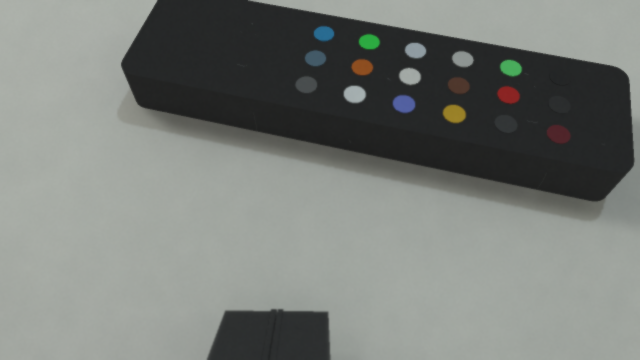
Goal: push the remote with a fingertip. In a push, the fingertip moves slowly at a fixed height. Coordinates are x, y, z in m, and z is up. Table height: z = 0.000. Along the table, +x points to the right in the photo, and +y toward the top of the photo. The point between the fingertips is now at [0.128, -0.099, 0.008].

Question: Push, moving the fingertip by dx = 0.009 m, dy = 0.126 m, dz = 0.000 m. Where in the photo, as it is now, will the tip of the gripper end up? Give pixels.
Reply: [314, 11]

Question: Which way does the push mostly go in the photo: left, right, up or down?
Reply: up

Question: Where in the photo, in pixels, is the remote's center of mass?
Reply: [371, 87]

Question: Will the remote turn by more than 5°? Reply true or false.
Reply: true
